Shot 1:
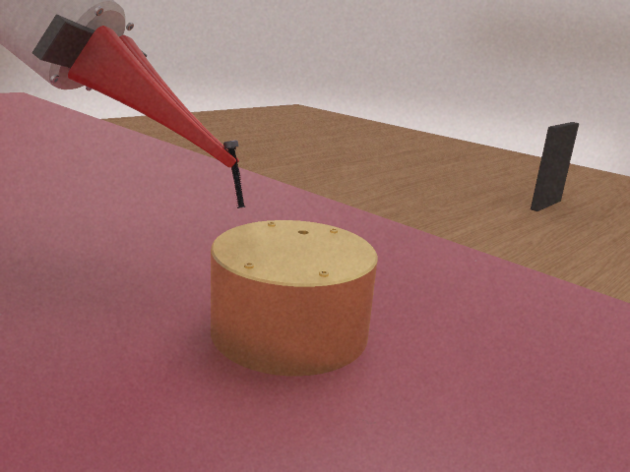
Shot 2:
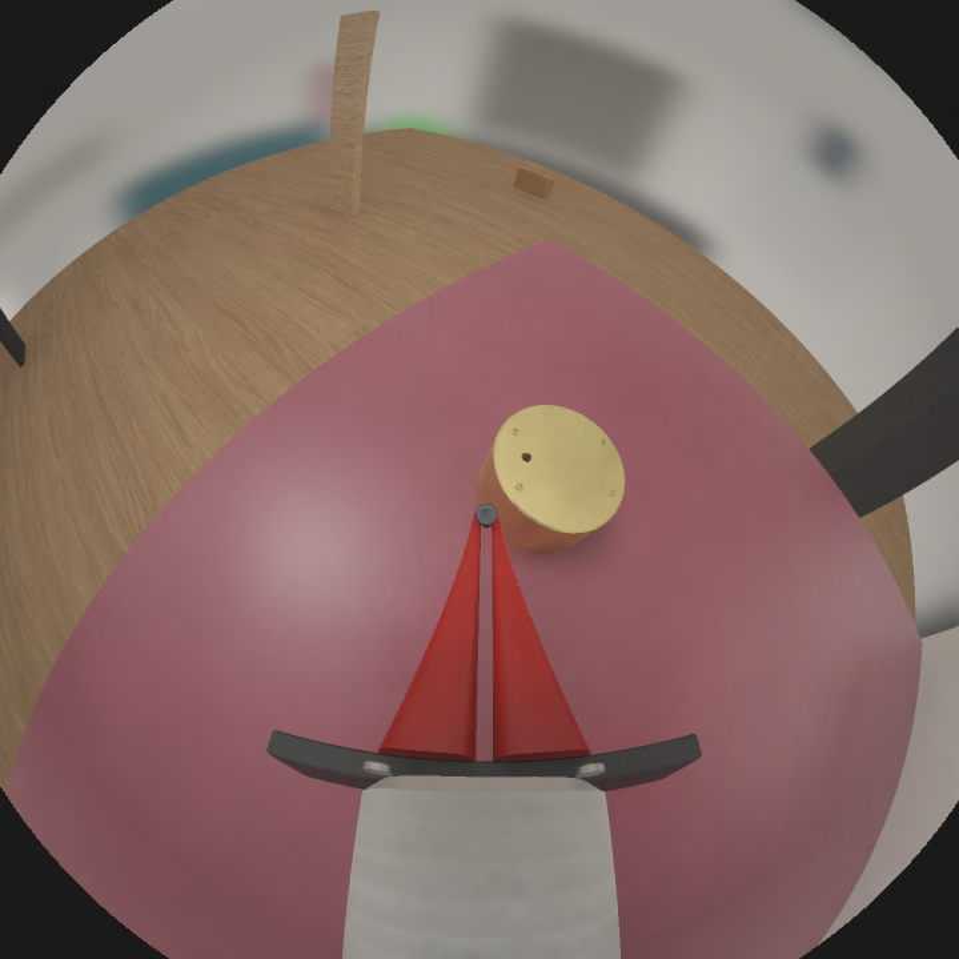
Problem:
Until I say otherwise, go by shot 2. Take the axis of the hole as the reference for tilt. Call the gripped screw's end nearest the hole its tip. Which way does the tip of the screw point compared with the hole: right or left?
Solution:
Right

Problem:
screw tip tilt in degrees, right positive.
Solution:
12

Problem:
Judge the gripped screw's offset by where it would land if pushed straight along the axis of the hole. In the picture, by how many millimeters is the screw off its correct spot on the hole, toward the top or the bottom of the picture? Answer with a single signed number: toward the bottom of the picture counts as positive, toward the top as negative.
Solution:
+37 mm

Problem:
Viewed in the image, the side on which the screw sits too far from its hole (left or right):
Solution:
Left

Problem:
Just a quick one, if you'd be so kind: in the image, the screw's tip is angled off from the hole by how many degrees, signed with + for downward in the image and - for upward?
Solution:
-14°

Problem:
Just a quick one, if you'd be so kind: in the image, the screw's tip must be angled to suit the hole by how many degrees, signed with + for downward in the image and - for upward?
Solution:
+14°

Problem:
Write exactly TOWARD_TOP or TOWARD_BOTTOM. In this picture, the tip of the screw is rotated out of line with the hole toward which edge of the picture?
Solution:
TOWARD_TOP
